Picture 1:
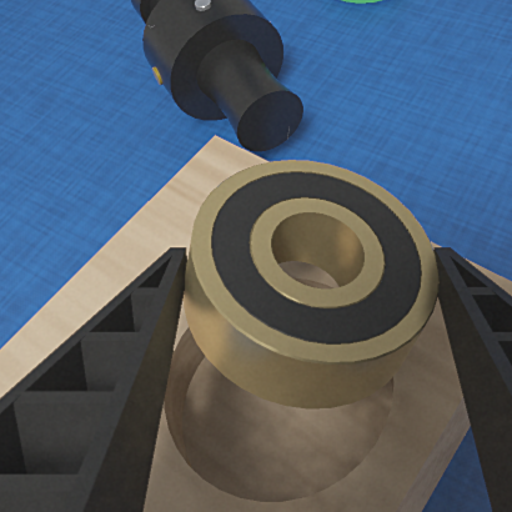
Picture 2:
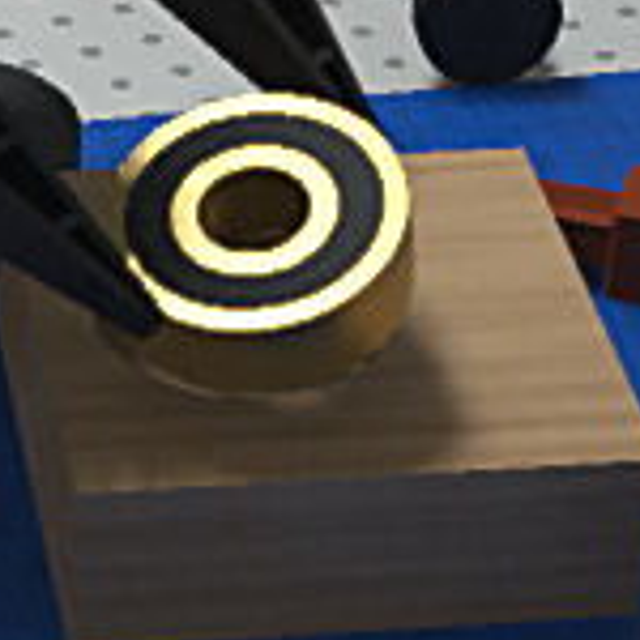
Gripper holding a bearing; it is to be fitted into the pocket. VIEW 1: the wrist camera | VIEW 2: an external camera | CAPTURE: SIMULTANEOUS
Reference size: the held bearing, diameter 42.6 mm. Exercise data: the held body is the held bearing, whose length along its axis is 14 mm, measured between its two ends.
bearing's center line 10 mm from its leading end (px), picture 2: [257, 229]

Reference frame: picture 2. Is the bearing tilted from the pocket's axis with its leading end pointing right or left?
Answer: right
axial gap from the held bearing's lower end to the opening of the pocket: 13.3 mm
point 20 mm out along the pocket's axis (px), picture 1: [259, 327]
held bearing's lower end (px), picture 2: [264, 275]
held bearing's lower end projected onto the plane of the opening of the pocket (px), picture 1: [308, 331]
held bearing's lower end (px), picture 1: [300, 297]
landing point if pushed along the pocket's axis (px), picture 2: [258, 354]
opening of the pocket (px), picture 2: [241, 311]
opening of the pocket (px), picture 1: [277, 377]
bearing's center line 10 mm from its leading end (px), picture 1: [312, 263]

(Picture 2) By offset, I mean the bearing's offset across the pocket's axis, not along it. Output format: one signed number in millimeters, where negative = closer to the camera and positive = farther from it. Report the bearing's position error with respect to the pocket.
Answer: -10.6

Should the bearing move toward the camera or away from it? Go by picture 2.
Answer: away

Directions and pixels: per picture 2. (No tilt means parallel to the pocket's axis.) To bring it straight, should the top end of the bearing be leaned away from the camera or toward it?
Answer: Lean it 18 degrees away from the camera.

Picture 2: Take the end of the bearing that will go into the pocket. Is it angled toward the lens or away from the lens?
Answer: Away from the lens
